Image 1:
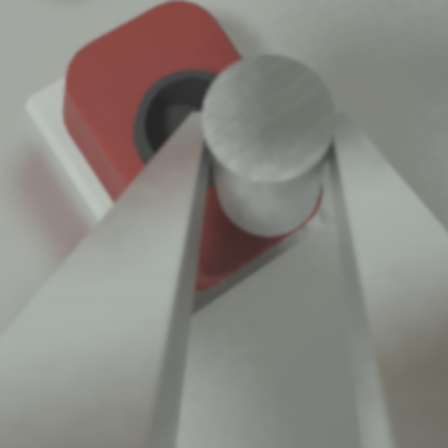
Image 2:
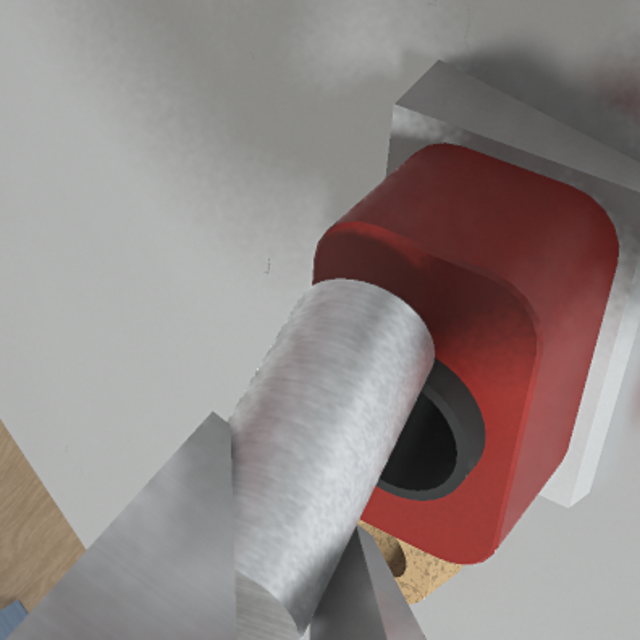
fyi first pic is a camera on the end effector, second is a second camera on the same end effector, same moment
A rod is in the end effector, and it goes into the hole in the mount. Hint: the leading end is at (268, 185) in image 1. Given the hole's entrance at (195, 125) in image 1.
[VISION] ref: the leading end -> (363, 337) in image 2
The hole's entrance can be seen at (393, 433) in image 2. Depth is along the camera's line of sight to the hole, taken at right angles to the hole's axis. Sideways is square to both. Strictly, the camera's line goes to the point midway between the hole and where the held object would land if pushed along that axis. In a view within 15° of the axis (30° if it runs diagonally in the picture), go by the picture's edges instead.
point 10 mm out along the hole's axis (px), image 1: (203, 112)
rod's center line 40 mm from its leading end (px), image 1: (268, 131)
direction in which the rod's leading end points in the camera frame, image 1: [0.00, 0.28, 0.96]
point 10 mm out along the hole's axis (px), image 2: (359, 471)
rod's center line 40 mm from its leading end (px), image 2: (246, 557)
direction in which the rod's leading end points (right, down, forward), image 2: [0.39, -0.73, 0.56]
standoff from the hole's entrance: 4.2 mm
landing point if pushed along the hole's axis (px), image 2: (378, 321)
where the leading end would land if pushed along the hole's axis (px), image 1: (264, 189)
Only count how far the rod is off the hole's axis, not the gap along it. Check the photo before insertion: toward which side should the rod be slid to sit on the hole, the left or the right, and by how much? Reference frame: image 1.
The left, 14.7 mm
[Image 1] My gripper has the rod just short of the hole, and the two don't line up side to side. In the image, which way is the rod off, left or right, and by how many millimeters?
Right, 14.7 mm
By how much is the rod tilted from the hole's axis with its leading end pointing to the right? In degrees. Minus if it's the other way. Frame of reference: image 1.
+13
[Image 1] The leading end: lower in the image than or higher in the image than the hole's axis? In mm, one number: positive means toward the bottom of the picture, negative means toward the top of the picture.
+12.8
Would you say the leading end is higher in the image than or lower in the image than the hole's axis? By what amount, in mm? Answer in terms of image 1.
lower, 12.8 mm
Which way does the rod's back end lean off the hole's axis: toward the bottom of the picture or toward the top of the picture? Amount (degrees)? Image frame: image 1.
0 degrees
